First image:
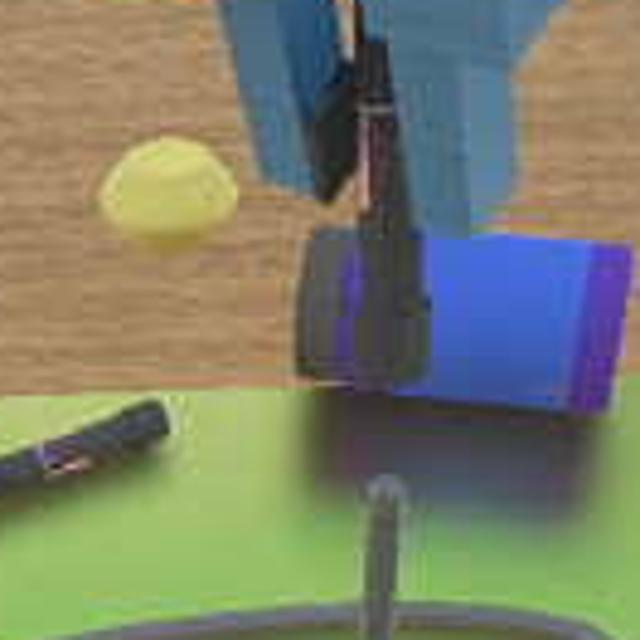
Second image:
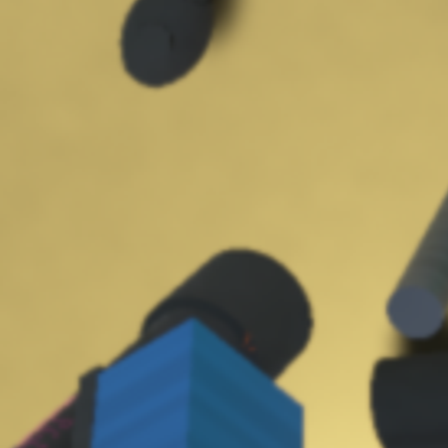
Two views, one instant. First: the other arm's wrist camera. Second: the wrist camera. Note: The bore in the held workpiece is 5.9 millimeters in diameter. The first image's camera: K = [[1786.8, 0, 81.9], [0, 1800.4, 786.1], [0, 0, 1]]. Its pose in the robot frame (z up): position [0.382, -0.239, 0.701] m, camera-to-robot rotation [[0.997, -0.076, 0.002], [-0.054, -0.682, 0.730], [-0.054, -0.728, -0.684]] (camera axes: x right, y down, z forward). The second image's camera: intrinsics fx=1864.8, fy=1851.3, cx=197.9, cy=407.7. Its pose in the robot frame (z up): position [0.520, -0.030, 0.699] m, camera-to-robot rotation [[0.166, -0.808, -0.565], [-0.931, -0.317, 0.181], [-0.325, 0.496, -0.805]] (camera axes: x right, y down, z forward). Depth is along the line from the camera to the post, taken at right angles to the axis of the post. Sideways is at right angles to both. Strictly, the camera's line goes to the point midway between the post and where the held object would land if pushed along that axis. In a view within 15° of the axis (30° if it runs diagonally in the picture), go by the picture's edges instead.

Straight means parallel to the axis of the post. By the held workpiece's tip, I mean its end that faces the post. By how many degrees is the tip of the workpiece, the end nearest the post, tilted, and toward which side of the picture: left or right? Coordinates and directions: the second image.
8.3° to the right

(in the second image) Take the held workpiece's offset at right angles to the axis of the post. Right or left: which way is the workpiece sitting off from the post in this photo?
left

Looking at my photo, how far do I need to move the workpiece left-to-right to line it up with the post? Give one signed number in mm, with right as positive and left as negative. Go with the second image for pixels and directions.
+12.8 mm
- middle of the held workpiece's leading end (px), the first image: [391, 371]
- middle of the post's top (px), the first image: [387, 485]
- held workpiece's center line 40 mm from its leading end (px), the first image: [390, 95]
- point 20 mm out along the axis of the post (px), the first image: [395, 366]
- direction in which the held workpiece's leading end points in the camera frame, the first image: [0.10, 0.82, 0.56]
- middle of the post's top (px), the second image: [414, 312]
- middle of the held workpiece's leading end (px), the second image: [254, 307]
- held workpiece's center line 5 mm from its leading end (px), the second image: [228, 331]
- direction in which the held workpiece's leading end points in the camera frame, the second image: [0.47, -0.47, 0.74]
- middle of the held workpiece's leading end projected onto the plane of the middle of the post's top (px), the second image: [291, 251]
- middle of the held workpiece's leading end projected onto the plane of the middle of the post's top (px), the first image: [386, 438]

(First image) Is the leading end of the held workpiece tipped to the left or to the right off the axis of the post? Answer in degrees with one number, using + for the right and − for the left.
4.2

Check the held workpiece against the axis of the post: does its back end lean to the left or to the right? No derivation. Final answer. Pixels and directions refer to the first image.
left
